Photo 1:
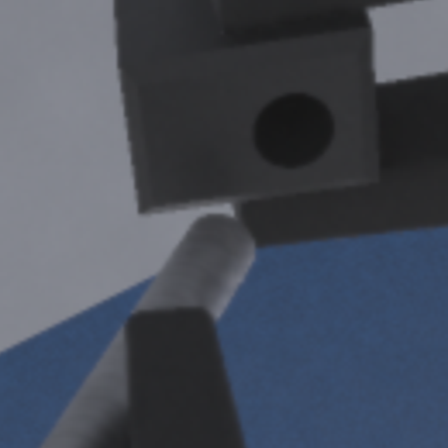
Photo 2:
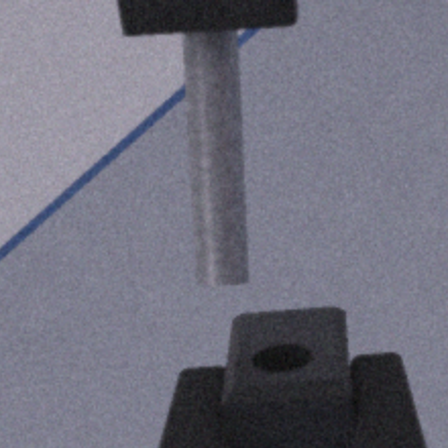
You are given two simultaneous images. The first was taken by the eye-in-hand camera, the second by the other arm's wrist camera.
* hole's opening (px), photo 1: (293, 131)
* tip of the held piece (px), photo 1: (220, 246)
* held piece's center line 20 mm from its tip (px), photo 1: (156, 345)
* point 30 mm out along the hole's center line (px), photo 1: (327, 280)
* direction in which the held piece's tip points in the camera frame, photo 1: [0.37, -0.61, 0.70]
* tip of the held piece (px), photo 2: (223, 284)
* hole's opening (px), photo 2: (282, 358)
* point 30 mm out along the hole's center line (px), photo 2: (257, 139)
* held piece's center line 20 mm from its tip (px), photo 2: (215, 135)
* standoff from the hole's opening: 7.7 mm
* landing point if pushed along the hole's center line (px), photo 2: (230, 333)
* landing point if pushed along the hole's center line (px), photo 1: (215, 210)
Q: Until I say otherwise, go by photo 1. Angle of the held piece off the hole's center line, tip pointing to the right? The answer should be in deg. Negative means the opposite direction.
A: 21
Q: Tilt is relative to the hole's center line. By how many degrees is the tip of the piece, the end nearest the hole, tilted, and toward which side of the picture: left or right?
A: 21° to the right
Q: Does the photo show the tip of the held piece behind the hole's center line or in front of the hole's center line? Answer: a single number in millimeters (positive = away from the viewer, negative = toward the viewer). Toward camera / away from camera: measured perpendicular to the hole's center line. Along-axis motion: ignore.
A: 7.1
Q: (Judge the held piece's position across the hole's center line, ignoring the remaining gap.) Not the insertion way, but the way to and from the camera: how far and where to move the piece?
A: 7.1 mm closer to the camera
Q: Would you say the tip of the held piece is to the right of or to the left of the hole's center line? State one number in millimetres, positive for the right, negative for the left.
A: -9.5
